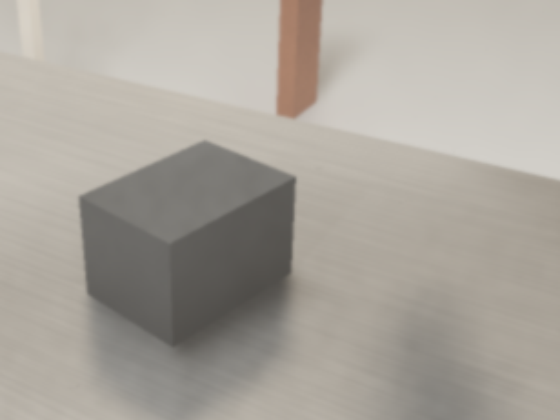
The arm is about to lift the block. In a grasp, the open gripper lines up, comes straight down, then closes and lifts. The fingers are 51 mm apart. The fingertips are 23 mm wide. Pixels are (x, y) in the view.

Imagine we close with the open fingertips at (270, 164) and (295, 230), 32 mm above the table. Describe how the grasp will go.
It slips out as the fingers close.
